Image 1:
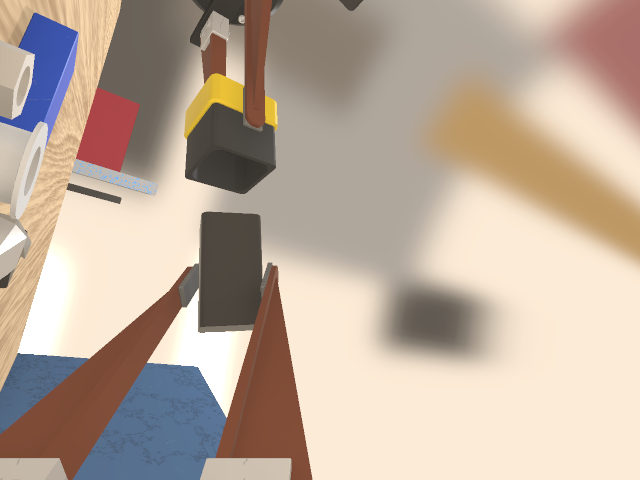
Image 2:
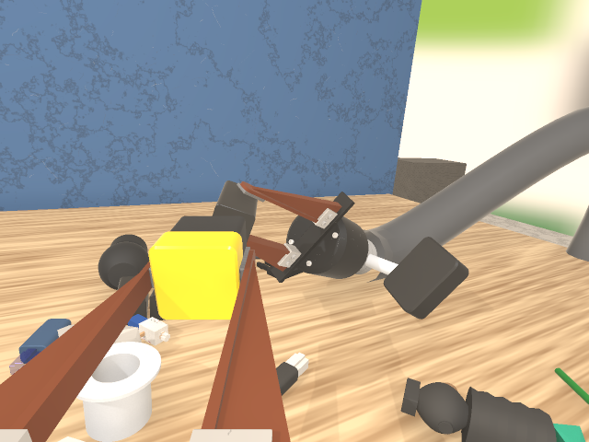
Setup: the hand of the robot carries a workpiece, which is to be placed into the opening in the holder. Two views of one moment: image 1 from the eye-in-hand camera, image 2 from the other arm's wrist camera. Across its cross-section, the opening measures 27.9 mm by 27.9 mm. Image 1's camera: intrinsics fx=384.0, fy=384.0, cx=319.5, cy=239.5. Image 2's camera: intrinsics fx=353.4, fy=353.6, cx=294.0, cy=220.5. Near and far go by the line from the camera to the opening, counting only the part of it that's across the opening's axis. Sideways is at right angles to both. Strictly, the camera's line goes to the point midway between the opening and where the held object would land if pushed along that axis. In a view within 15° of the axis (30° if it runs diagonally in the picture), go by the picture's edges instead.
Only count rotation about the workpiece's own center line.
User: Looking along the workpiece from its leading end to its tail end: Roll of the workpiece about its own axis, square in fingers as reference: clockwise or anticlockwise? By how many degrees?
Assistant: anticlockwise, 20 degrees
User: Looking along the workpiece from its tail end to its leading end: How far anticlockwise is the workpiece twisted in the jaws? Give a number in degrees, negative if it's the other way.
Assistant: -20
